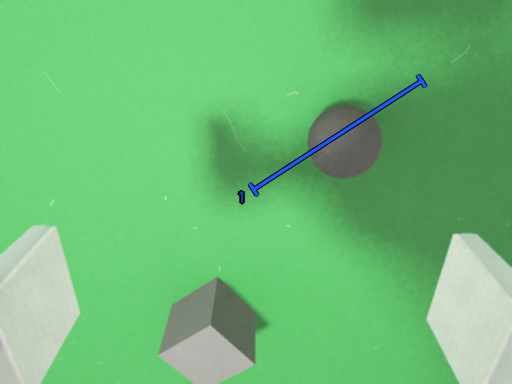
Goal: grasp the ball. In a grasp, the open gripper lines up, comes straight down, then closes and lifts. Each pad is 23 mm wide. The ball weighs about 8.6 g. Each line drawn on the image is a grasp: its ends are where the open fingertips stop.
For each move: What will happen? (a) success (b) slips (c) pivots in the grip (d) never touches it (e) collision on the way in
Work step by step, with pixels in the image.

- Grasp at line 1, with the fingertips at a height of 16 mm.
Open fingertips: (253, 189) and (421, 80)
Way in: clear.
The fingers overlap it by 14 mm from their tips.
Width at the pads: 29 mm
Once gripped, the pads press on it about 10° from head-on.
Weight: about 8.6 g
Center of mass: (343, 142), 4 mm horizontally from the middle of where it's gripped
The pads can hold that.
Answer: a
